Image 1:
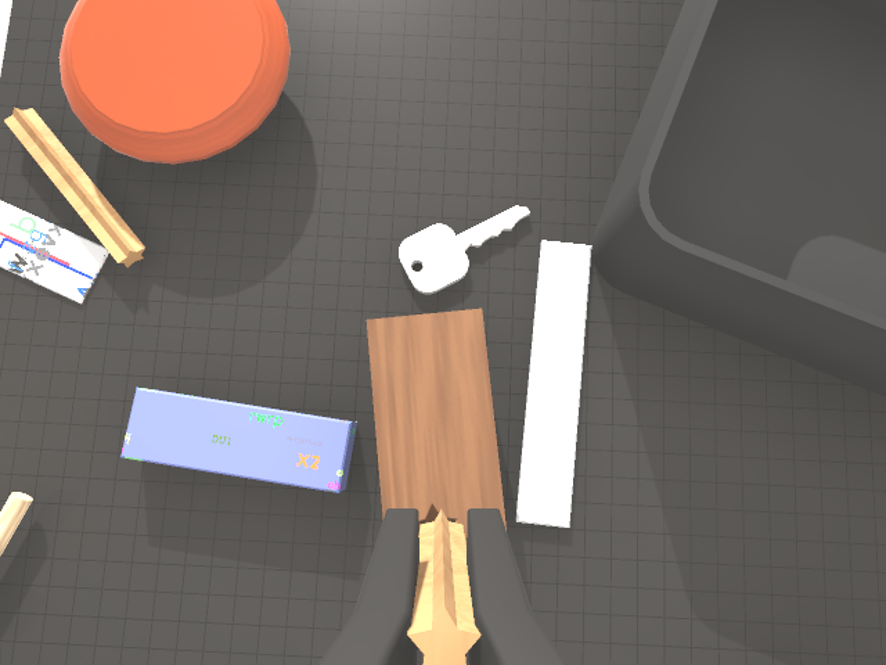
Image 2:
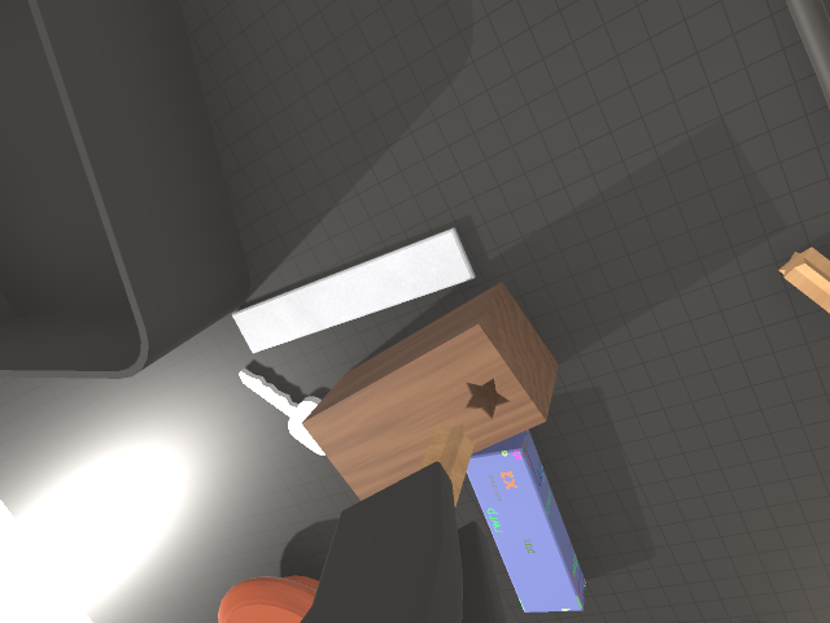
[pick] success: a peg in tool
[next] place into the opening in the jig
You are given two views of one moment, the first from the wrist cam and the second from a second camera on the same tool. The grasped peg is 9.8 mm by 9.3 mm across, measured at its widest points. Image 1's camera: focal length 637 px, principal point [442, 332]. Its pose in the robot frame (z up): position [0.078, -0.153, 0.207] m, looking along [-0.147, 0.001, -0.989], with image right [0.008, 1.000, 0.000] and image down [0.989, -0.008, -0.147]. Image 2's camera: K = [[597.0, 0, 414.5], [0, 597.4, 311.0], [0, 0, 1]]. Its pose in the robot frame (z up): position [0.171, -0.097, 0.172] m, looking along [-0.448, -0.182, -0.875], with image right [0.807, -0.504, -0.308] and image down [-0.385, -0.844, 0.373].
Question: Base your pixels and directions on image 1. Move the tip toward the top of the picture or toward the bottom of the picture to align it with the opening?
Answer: Down

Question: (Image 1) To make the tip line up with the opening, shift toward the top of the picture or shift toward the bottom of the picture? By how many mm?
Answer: 2.9 mm down

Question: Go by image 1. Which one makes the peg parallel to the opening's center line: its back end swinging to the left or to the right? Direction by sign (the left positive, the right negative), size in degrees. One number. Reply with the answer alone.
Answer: 1

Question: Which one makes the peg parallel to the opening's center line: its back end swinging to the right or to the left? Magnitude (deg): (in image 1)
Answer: 1° left

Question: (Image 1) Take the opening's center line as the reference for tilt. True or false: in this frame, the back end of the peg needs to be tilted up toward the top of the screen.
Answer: True

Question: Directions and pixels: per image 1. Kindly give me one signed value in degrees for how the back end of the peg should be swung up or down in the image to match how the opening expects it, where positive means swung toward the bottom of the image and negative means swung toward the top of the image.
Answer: -4°

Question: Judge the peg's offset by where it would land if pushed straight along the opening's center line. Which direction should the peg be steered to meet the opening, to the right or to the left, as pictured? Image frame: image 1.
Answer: It should be steered to the left.

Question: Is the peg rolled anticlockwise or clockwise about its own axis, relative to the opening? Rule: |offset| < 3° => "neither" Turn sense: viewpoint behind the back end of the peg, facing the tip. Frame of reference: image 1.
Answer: Clockwise
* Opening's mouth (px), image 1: [434, 529]
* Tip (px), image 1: [441, 531]
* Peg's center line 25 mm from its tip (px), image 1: [442, 562]
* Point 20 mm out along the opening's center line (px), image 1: [433, 543]
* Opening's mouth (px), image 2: [485, 397]
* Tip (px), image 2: [453, 439]
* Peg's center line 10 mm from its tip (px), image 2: [445, 462]
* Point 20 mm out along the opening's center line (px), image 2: [468, 439]
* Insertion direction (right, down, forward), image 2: [0.31, -0.37, 0.88]
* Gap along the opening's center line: 21.1 mm
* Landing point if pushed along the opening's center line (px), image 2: [473, 395]
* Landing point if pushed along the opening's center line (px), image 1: [441, 518]
